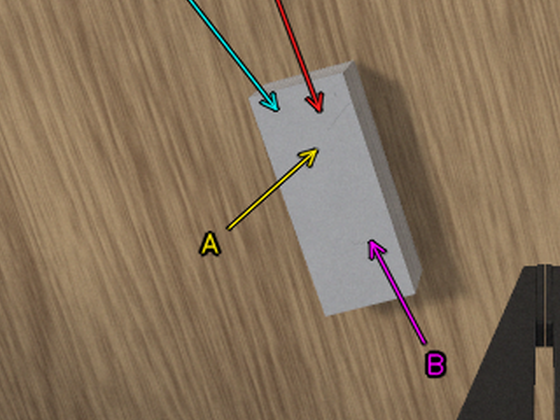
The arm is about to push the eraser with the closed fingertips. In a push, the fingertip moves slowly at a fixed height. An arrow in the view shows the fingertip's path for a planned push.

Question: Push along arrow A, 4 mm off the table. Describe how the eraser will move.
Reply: It slides, and turns clockwise by about 25° (seen from above).
